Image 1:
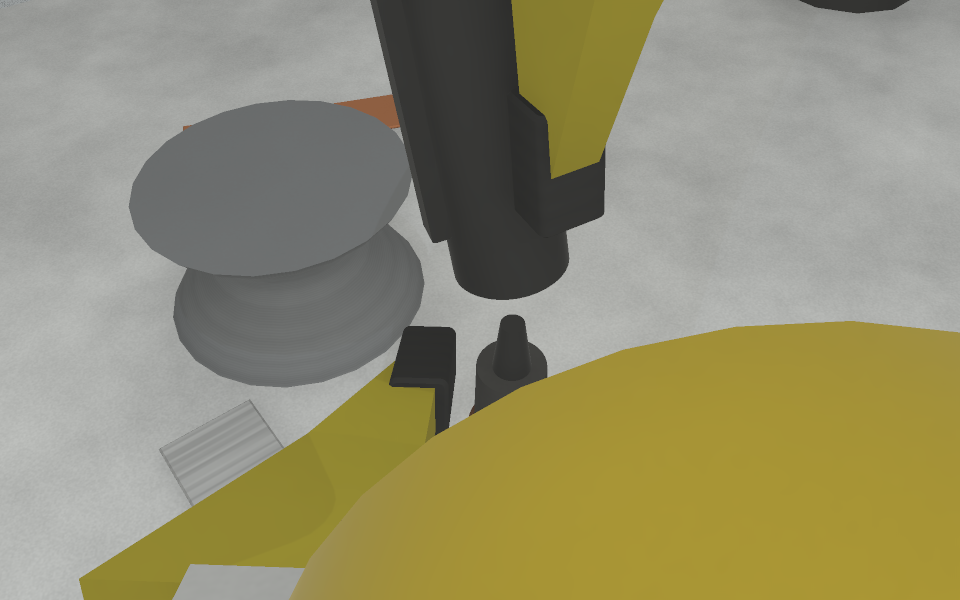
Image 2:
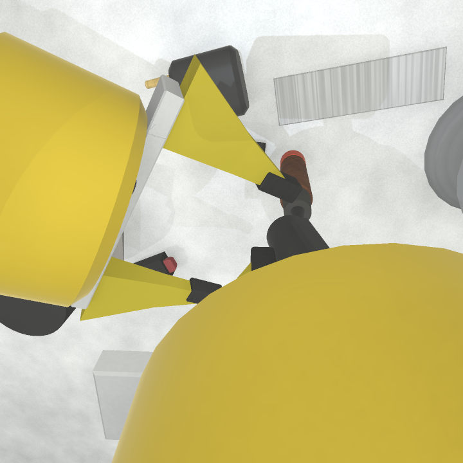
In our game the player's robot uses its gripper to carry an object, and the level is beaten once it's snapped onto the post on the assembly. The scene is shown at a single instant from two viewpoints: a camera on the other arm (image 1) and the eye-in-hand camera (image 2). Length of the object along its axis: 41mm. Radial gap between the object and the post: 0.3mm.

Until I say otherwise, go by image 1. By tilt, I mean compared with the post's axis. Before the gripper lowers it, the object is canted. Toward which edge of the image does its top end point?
Left

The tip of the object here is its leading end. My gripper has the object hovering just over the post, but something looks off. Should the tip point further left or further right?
Further left.

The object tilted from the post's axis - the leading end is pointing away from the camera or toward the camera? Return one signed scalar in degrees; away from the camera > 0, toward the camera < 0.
-7.9

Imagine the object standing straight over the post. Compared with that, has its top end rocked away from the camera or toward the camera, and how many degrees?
Away from the camera, 7.9 degrees.

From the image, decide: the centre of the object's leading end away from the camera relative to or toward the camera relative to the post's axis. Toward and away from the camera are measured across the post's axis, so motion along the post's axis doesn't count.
toward
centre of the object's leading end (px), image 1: (511, 264)
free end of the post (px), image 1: (512, 323)
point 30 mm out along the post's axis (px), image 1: (516, 167)
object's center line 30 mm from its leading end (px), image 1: (476, 49)
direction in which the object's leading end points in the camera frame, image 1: [0.15, 0.78, 0.61]
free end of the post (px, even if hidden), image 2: (298, 222)
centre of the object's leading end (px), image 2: (288, 235)
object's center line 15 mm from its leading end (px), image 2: (298, 253)
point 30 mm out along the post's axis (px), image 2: (302, 260)
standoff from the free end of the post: 18.0 mm
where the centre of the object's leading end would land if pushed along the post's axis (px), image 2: (287, 215)
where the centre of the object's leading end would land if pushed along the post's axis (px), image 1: (509, 351)
